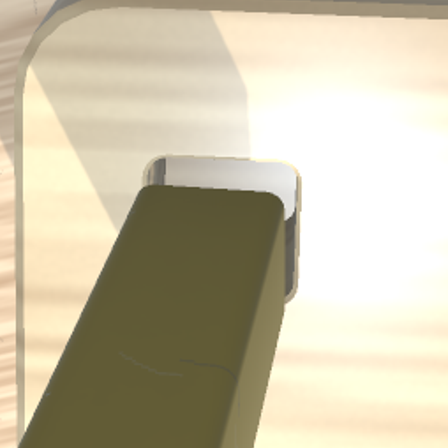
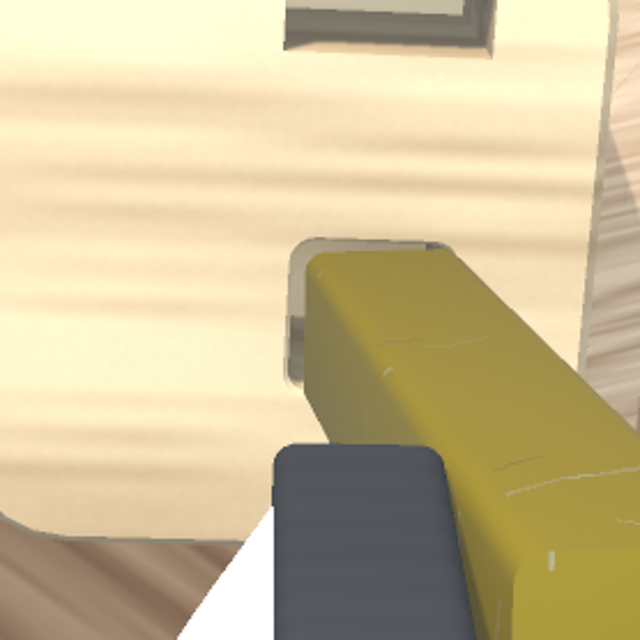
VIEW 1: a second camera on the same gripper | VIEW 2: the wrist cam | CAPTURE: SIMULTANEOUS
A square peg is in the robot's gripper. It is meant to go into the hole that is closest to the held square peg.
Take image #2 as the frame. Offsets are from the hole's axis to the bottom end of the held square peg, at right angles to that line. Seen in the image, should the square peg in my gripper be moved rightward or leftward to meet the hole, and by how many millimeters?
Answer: Leftward, 0.8 mm

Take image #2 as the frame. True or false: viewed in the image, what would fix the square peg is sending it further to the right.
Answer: False

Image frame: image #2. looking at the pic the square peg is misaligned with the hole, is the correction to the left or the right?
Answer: to the left

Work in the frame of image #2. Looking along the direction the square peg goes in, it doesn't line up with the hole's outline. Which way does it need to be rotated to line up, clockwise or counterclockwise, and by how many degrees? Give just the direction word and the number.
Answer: clockwise 2

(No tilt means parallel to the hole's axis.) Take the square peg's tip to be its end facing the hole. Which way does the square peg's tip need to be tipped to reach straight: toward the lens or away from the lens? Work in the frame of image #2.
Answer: Toward the lens, by 3°.

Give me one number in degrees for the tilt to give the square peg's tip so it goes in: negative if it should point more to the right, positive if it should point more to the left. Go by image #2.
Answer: -8°

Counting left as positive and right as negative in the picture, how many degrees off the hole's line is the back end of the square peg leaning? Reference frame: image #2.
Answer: -8°
